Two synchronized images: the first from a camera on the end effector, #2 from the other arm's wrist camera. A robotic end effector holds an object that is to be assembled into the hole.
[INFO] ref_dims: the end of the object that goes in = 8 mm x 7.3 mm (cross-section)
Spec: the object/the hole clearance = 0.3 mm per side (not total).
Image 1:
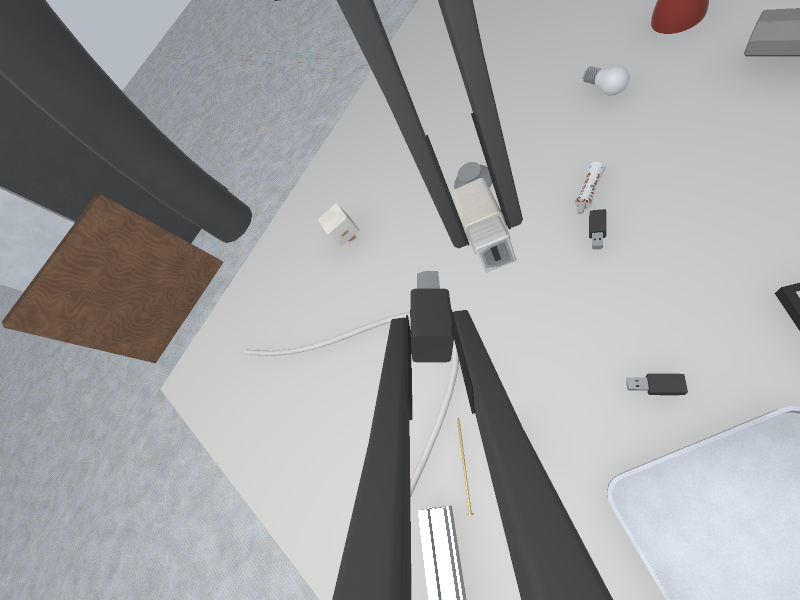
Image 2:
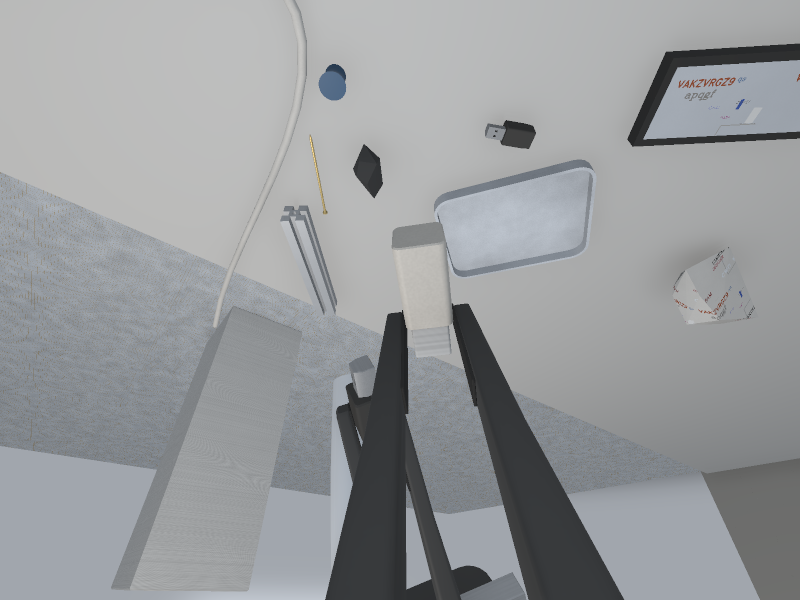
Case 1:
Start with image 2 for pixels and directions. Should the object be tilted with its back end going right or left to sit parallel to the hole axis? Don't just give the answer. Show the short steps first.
Tip at (360, 364)
20 mm back along its center line: (368, 404)
If it were straight, that would be at (372, 403)
The difference has a component of 3.4 px left
At about 2.68 px/mm, that's 3.4 / 2.68 = 1.3 mm
Its back end leans asin(1.3 / 20) = 4° that way, so its tip points right
Answer: Right
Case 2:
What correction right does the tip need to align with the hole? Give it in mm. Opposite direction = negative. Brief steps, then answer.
Tip at (360, 364), hole at (432, 344)
Gap along the axis ≈ 2.2 mm
Pushed straight in, it lands at (359, 359)
Its miss has a component of 74.7 px left
Scale that way ≈ 2.91 px/mm
Offset = 74.7 / 2.91 = 25.7 mm
Answer: 25.7
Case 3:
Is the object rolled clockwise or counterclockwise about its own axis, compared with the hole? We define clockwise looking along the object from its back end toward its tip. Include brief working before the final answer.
Across its tip, its midline runs from (350, 367) to (370, 360)
Matched to the hole, that would run from (350, 364) to (371, 363)
So it's rolled about 25° clockwise
Answer: Clockwise
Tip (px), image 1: (427, 279)
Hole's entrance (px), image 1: (496, 255)
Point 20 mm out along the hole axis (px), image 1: (513, 293)
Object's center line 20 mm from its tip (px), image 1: (430, 319)
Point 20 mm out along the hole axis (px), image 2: (438, 385)
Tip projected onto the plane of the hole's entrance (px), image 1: (426, 275)
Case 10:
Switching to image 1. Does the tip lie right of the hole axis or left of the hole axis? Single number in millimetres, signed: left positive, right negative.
25.7
